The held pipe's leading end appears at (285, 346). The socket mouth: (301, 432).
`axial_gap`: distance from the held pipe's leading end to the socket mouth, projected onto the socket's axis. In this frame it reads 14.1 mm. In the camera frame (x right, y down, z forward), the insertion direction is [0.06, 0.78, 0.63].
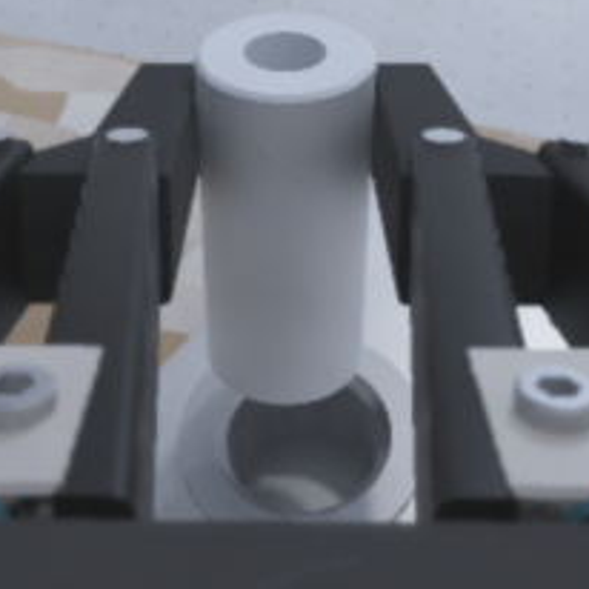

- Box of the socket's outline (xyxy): [224, 367, 379, 504]
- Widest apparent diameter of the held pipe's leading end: 156 px
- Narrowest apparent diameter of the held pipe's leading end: 109 px
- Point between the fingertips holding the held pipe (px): (285, 113)
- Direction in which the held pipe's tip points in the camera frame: [0.01, 0.88, 0.47]
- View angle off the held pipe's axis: 47°
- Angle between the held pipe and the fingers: 76°
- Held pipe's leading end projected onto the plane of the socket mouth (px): (289, 397)

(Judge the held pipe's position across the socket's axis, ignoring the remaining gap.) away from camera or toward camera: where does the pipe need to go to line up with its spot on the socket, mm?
toward camera, 7 mm

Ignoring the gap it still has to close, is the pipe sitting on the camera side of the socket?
No

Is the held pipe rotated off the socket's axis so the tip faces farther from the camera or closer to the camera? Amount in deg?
Closer, 11°

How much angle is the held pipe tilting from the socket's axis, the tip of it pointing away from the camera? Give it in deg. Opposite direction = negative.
-11

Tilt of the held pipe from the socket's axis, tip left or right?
Left

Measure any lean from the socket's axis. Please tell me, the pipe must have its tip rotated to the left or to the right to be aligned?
To the right.
